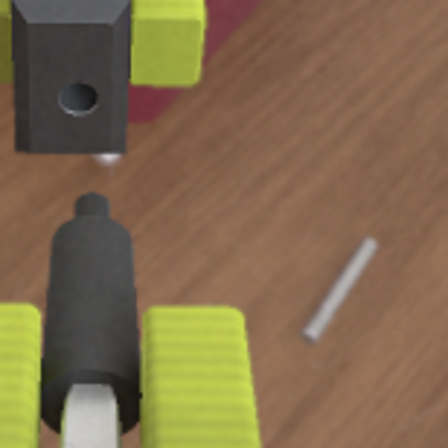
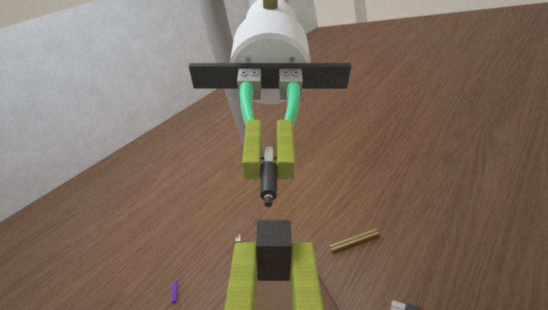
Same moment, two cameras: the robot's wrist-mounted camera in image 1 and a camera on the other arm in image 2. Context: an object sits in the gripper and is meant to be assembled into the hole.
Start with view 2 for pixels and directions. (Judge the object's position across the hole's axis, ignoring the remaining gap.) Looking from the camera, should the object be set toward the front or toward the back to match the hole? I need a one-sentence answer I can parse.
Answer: It should be set toward the back.

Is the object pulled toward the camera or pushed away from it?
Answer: pulled

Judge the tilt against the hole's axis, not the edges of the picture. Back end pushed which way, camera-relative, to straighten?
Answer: Away from the camera.

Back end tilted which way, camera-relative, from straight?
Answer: Toward the camera.
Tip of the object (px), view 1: [92, 205]
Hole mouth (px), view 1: [78, 99]
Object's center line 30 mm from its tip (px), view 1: [90, 415]
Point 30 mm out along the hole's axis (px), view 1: [74, 280]
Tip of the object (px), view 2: [268, 204]
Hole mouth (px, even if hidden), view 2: [271, 237]
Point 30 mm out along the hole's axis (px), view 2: [272, 193]
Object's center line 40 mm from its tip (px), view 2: [269, 155]
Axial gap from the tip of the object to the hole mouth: 20 mm
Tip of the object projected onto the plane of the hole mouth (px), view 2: [267, 235]
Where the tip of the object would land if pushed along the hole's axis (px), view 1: [93, 91]

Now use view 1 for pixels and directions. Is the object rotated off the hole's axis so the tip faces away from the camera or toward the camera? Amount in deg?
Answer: Away, 4°
